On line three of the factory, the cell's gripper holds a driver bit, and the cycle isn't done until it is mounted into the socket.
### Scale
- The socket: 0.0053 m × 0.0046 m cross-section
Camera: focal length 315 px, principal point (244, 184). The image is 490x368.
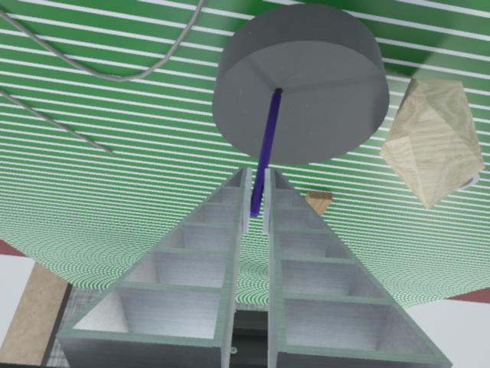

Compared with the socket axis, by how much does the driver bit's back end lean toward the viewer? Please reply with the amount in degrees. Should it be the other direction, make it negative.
-1
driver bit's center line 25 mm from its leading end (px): (269, 133)
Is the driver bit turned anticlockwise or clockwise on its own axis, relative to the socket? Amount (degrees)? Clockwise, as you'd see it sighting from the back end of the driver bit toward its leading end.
Unclear from this view: probably between 5 degrees clockwise and 29 degrees anticlockwise. I'd look again from closer, or from another side.
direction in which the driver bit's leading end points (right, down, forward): [0.19, -0.87, 0.46]
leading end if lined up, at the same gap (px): (278, 93)
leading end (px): (277, 94)
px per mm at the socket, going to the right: 1.9
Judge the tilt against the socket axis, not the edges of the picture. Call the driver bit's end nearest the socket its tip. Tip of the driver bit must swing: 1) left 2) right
1
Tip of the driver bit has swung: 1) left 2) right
2
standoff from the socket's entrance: 1.8 mm
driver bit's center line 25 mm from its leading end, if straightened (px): (276, 132)
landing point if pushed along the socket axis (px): (277, 92)
